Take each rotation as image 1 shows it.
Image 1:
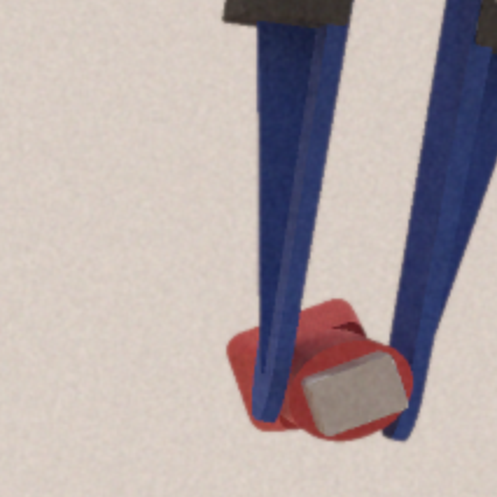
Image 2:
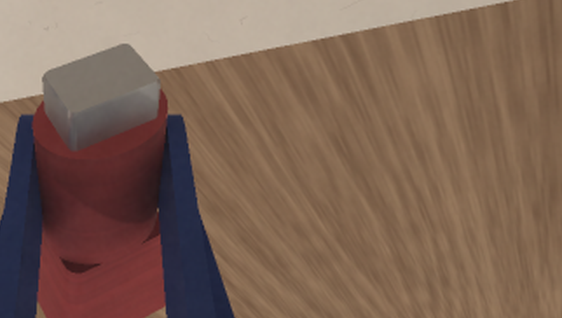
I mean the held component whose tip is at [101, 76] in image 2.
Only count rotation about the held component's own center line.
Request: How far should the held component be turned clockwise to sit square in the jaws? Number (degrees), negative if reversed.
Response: +28
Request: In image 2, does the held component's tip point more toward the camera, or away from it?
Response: toward
